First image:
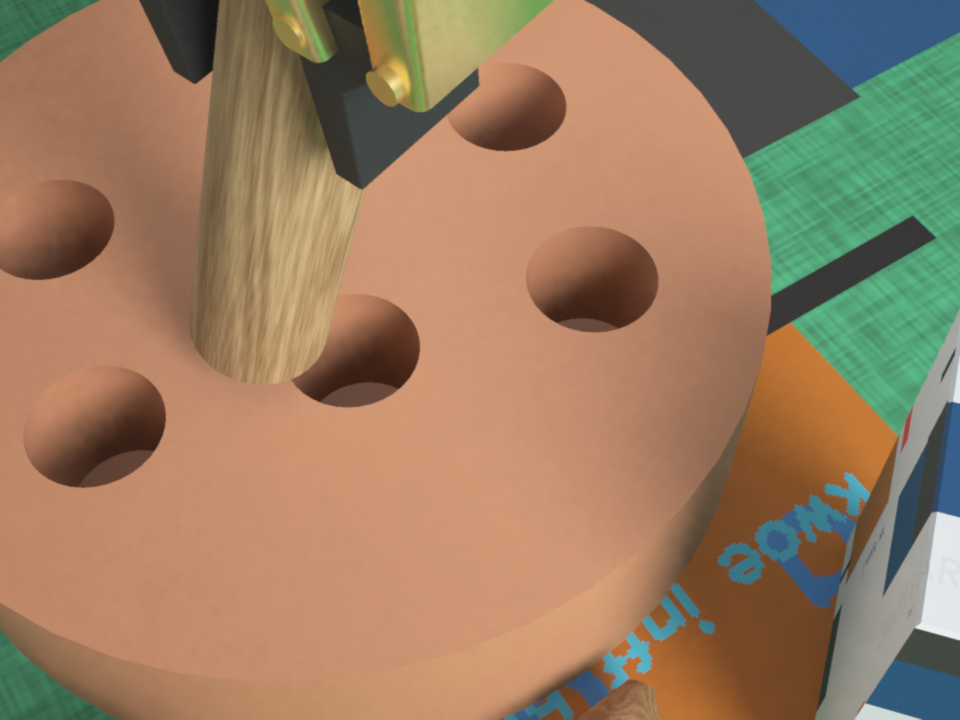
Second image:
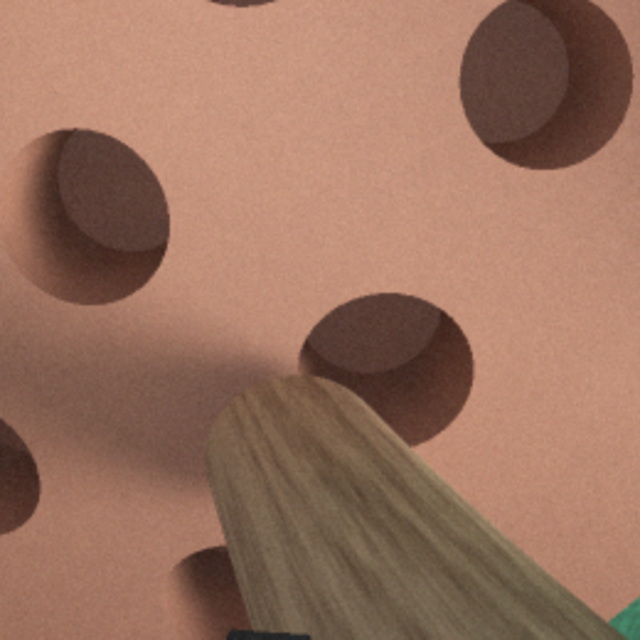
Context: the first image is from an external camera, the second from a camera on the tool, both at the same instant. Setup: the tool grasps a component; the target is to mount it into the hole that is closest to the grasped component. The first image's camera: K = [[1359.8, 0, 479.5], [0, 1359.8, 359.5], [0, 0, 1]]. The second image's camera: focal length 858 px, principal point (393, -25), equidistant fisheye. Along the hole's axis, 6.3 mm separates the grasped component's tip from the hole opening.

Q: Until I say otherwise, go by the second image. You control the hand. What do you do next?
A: Tilt the component's back end 12 degrees left and 7 degrees to the far side, pivoting on its tip. Move the component 13.6 mm right and 9.1 mm to the near side. Then push it straight in.
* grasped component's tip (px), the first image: (259, 324)
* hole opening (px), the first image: (351, 349)
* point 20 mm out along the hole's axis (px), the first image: (341, 284)
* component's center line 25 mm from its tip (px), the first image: (273, 245)
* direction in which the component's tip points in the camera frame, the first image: [-0.23, 0.51, 0.83]
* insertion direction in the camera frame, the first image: [0.01, 0.55, 0.83]
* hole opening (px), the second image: (385, 375)
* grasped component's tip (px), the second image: (295, 458)
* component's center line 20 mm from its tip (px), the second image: (329, 514)
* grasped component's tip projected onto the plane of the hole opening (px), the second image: (296, 438)
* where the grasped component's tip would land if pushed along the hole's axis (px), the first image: (264, 344)
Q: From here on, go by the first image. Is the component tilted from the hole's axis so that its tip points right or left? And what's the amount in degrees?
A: 13 degrees left
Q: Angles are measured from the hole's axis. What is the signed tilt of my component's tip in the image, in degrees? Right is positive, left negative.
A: -13°
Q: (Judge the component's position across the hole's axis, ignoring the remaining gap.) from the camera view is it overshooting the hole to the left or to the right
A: to the left
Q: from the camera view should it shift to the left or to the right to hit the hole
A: to the right
